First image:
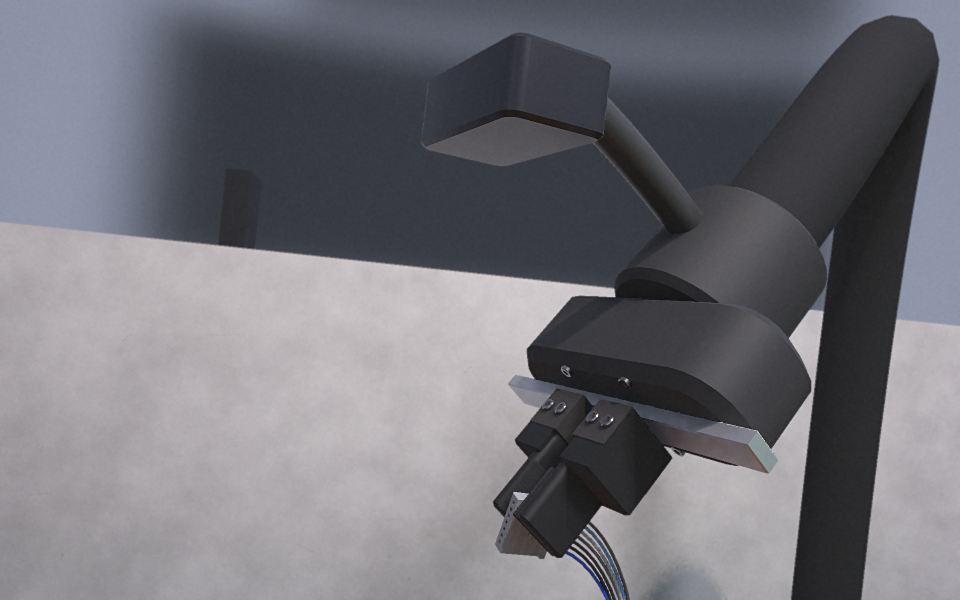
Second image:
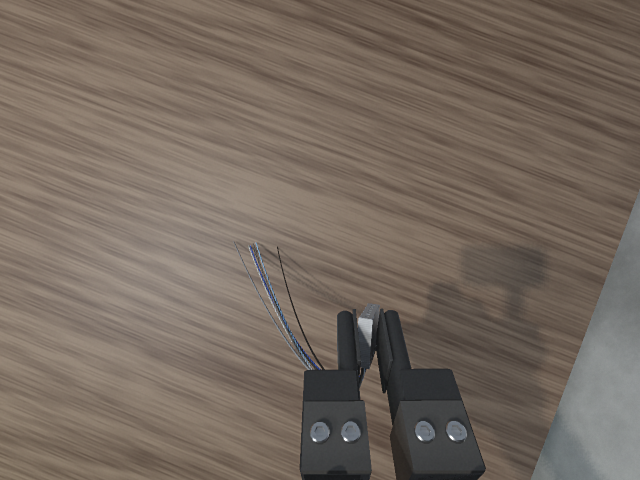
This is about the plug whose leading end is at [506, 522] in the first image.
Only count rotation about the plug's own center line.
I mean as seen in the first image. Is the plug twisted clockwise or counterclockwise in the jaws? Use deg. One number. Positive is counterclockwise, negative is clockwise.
-17

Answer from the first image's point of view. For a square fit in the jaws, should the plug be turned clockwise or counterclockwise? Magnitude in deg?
17° counterclockwise

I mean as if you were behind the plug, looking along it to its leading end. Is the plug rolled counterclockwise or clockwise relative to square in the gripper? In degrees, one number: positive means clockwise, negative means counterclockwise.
-17

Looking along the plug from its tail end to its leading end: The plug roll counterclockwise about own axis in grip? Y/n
Yes
